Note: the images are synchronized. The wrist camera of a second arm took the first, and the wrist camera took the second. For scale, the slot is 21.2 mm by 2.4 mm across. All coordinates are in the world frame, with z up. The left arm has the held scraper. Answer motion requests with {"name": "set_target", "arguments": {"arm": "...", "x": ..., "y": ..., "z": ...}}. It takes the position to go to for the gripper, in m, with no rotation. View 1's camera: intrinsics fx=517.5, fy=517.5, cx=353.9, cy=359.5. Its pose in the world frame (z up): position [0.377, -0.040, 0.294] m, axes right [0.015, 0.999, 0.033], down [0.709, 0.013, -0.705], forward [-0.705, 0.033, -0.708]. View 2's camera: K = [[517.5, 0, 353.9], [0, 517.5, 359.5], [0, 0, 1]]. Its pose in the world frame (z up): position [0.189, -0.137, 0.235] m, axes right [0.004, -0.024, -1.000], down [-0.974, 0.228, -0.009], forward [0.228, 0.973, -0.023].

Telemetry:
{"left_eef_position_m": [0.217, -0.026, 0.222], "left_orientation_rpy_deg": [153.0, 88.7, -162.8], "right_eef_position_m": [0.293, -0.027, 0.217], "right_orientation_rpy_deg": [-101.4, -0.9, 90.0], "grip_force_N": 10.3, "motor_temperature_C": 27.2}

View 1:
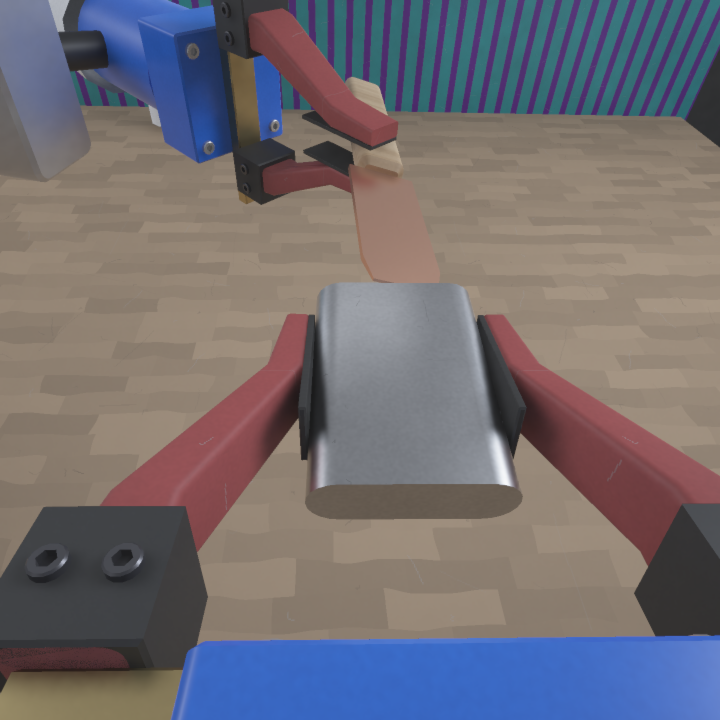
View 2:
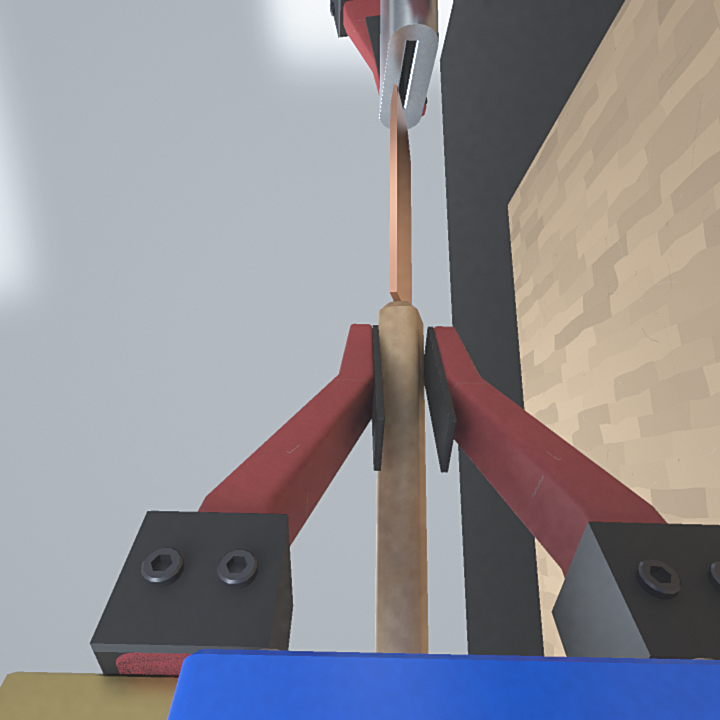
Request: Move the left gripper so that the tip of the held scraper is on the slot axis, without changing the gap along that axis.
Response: {"name": "set_target", "arguments": {"arm": "left", "x": 0.217, "y": -0.031, "z": 0.222}}
